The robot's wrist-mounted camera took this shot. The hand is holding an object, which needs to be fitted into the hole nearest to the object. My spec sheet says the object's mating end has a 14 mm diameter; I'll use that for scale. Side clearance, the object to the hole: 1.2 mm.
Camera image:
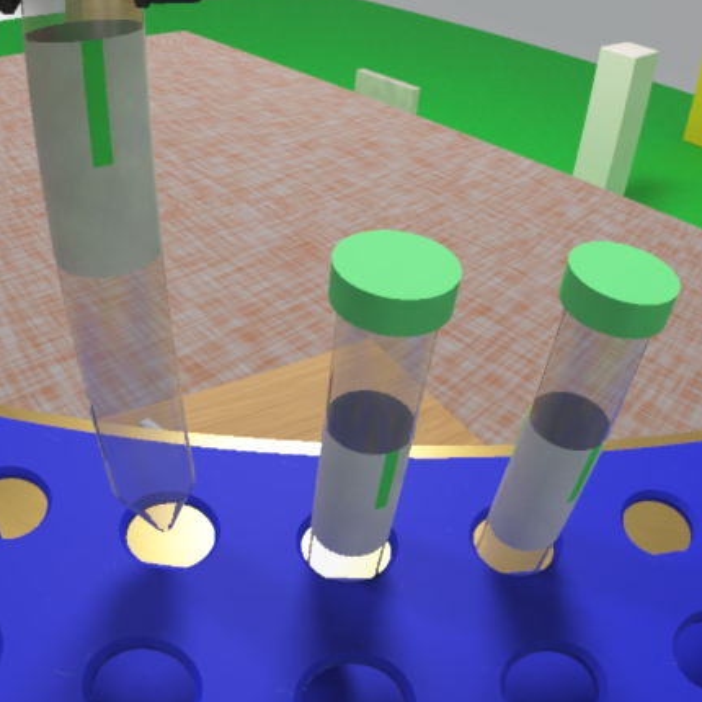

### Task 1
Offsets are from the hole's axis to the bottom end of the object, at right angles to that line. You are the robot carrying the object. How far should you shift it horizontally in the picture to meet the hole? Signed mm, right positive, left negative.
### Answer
+0.8 mm
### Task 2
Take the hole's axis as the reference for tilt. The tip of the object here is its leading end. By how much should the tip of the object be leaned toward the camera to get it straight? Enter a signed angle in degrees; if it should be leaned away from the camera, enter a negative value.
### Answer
-2.6°
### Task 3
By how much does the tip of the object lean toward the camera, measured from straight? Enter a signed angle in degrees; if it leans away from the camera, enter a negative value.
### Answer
2.6°
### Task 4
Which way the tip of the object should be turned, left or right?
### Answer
It should be turned to the left.
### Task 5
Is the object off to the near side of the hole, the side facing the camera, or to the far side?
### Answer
near
